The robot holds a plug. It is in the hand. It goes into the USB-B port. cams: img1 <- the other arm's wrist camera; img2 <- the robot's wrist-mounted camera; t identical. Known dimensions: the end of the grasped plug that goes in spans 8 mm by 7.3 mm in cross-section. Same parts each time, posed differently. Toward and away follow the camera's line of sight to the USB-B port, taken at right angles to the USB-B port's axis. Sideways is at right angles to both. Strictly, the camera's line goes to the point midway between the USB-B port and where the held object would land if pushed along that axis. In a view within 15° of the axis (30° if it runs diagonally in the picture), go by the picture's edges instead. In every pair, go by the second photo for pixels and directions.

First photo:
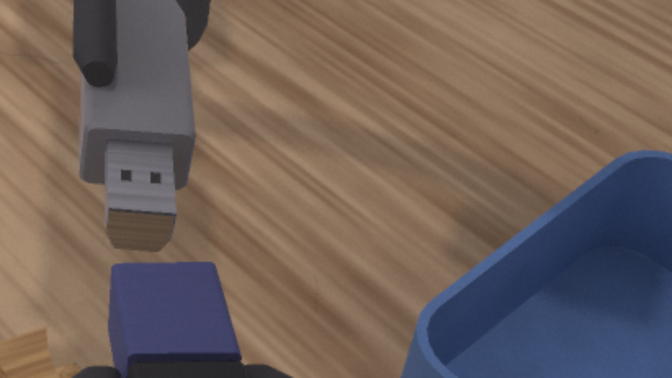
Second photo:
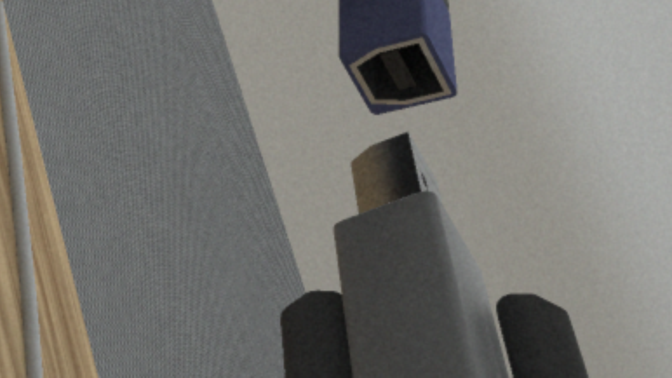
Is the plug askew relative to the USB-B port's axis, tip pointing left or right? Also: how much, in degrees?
6° left

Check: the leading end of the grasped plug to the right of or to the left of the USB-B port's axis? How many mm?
1 mm left

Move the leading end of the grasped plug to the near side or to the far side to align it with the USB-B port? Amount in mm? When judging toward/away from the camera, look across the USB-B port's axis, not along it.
1 mm to the near side

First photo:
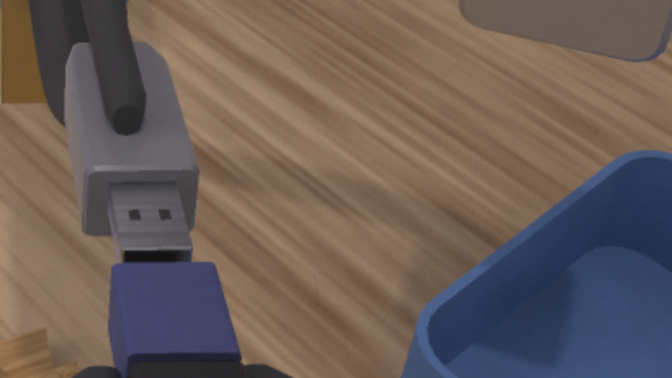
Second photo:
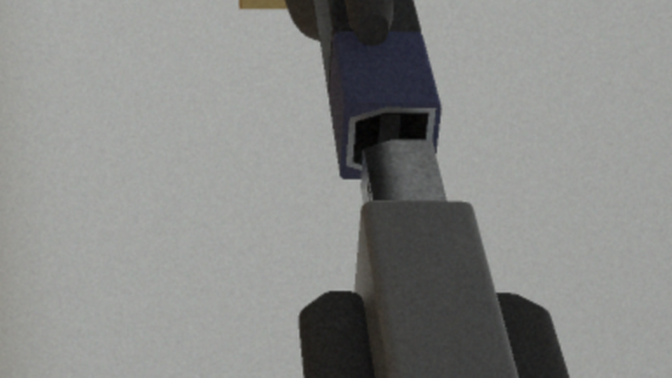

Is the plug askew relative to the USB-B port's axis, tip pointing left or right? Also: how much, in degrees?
0°

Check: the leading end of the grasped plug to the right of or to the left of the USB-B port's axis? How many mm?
0 mm

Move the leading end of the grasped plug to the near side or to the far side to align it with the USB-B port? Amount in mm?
0 mm

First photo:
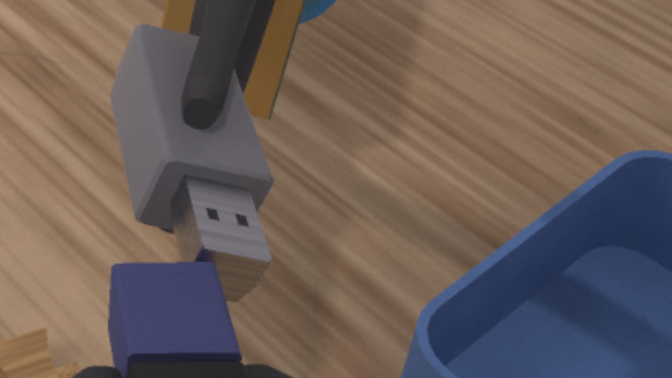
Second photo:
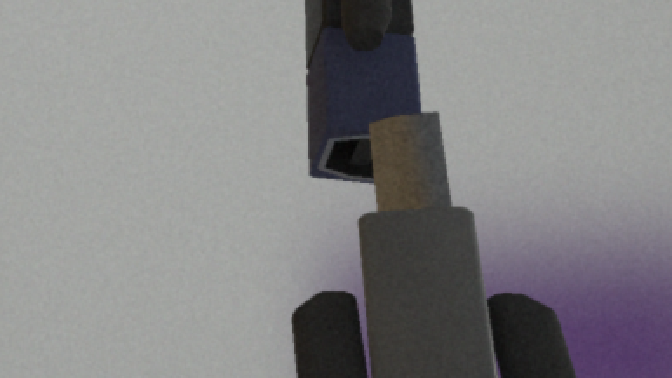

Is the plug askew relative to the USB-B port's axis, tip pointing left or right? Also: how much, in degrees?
2° left

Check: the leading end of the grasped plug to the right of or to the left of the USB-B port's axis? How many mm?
4 mm right

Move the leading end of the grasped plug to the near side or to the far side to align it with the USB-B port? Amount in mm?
6 mm to the far side

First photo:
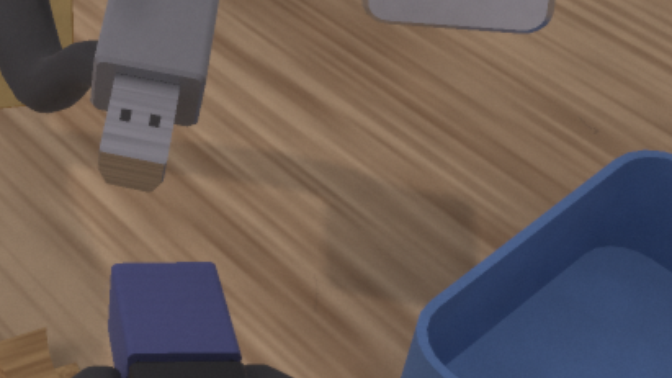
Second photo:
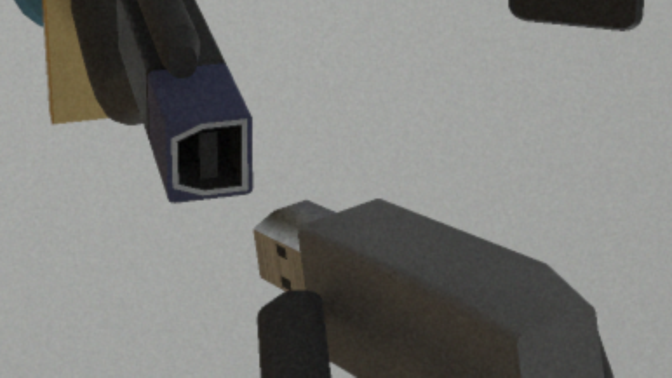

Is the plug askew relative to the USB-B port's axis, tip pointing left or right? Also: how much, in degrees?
23° left

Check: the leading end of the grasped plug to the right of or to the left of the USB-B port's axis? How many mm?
4 mm right

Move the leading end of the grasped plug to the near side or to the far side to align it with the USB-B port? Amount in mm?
3 mm to the near side
